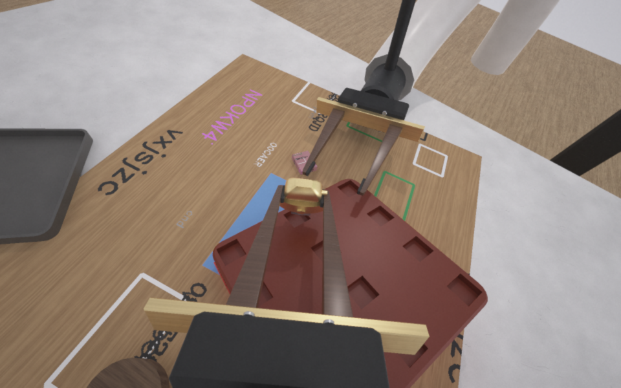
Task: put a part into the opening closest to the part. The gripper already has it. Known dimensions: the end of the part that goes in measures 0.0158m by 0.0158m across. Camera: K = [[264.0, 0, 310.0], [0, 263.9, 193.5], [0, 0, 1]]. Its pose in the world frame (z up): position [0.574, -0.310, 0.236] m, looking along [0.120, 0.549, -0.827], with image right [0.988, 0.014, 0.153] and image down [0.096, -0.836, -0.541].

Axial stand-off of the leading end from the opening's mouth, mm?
15.7 mm
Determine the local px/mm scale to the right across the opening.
1.1
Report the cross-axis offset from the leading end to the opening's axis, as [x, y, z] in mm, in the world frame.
[-4.1, 1.6, -0.8]
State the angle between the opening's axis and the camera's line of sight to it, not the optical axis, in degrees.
39°
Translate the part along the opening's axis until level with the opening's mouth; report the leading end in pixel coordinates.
[301, 218]
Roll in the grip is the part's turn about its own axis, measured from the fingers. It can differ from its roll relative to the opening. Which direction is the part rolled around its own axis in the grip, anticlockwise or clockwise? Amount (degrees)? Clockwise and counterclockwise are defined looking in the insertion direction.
0°
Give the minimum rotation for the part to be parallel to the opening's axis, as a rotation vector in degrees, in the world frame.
[-16, -3, -2]
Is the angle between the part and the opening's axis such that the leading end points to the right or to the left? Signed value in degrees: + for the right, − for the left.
-3
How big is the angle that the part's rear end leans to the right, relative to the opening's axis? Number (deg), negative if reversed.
+3
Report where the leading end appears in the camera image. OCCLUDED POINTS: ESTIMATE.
[301, 206]
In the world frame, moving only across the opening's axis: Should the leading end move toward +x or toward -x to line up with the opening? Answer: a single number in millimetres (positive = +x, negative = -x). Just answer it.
-4.1
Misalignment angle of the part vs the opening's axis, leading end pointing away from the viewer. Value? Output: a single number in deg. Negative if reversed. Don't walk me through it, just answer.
+16
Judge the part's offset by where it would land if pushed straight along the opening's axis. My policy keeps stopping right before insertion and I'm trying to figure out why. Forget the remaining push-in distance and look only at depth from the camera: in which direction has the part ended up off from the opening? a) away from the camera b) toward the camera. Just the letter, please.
b
